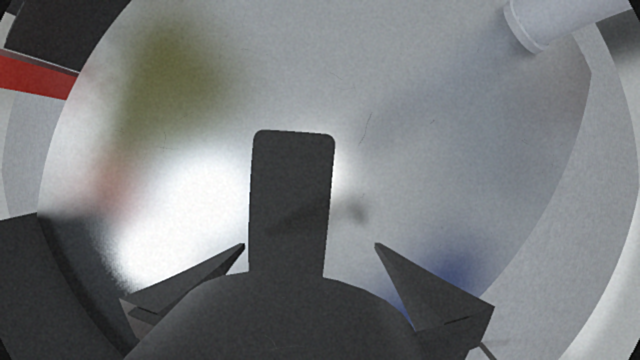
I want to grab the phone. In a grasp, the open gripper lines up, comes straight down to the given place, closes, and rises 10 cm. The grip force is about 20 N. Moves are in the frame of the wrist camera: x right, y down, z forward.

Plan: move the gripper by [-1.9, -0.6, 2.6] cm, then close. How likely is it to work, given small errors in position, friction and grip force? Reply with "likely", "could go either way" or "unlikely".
likely
